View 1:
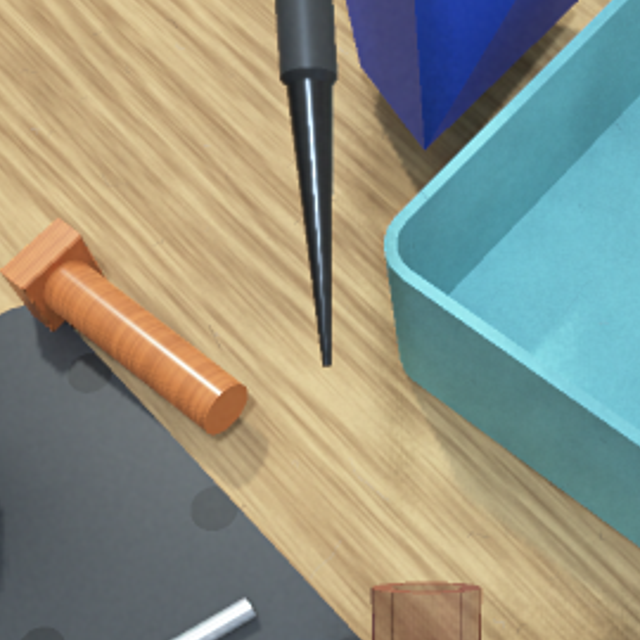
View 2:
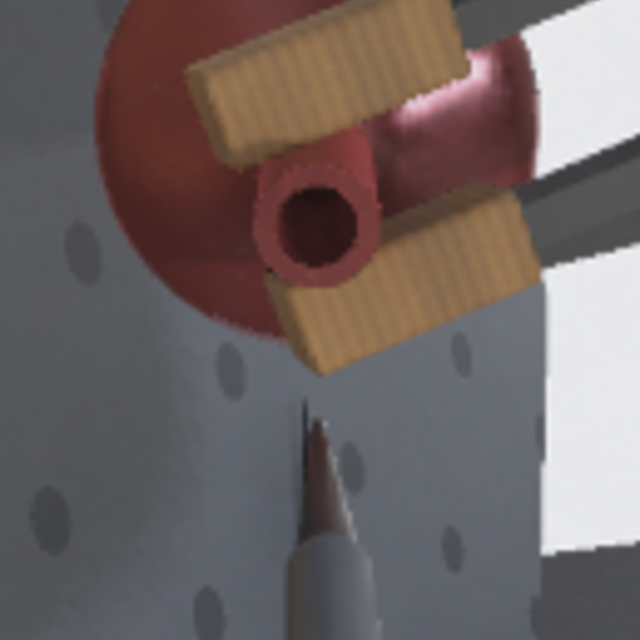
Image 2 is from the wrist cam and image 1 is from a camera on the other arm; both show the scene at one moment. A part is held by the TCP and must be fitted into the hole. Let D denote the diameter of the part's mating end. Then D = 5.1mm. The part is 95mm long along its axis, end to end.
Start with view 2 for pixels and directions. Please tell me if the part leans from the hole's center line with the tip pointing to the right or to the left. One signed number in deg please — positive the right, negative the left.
-1.5
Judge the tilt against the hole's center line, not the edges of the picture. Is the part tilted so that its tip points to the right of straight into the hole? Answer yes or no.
no
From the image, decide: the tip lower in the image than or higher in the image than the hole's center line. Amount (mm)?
lower, 11.7 mm
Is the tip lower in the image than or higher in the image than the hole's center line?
lower
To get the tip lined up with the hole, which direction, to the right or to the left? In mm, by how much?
left, 0.1 mm
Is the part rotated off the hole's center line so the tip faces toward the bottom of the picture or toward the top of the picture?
up
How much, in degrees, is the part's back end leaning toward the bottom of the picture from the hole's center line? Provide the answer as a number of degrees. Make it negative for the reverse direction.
2.9
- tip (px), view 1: (327, 366)
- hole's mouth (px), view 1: (426, 587)
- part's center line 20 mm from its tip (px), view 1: (315, 182)
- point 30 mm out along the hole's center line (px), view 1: (426, 306)
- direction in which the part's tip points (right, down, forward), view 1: [0.06, 1.00, 0.07]
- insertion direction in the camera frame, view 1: [0.00, 1.00, 0.06]
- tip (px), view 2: (317, 423)
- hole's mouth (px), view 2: (317, 226)
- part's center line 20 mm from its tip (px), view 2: (324, 514)
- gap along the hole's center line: 24.2 mm
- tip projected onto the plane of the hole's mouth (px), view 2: (318, 347)
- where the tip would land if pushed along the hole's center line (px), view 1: (328, 583)
